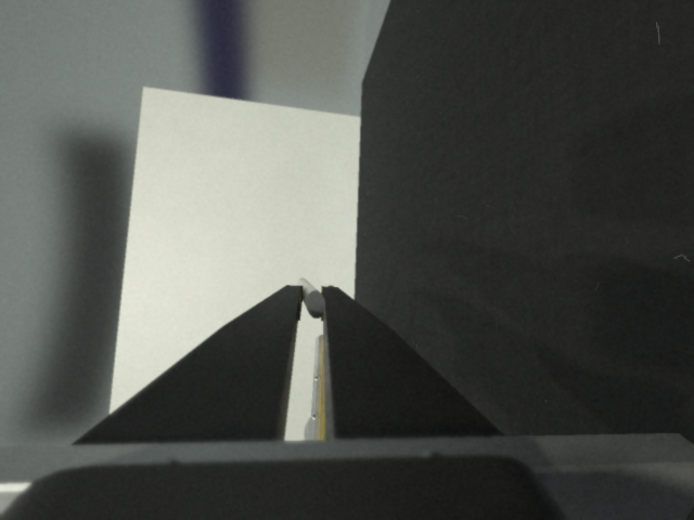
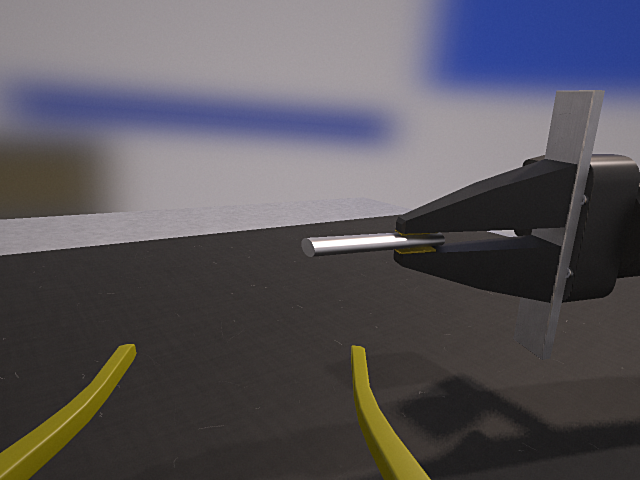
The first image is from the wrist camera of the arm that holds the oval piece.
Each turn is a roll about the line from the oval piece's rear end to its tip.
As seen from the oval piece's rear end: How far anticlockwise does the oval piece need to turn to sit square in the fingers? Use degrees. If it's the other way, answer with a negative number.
-10
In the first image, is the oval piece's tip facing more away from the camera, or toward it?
Away
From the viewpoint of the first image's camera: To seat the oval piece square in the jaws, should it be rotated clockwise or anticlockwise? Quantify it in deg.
Clockwise, 10°
